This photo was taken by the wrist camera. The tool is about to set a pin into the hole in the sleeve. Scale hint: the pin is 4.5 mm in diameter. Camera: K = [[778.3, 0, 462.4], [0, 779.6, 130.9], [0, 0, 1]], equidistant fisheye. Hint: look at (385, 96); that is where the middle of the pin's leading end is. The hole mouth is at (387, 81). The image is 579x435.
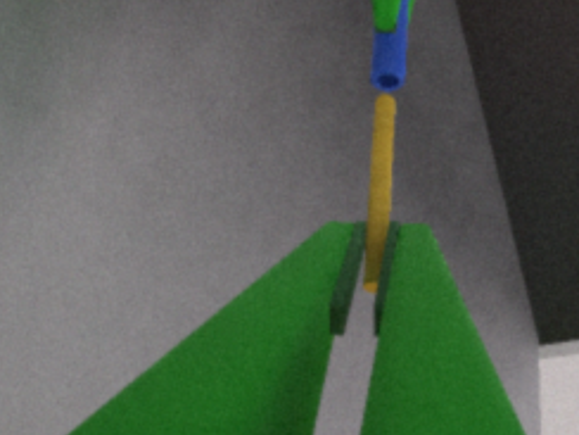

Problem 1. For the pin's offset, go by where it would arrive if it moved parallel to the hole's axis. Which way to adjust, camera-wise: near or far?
Far.

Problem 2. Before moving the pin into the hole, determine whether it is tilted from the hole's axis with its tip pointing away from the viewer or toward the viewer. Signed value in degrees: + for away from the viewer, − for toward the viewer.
6

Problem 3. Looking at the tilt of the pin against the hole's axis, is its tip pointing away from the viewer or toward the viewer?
Away

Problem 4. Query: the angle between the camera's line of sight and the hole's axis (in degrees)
53

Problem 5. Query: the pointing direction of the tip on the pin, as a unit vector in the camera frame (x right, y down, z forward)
[-0.02, -0.77, 0.63]

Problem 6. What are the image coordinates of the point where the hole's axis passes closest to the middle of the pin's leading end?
(385, 109)

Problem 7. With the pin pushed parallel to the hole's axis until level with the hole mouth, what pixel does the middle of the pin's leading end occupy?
(387, 69)

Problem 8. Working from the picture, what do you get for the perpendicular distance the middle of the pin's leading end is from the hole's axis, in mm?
5
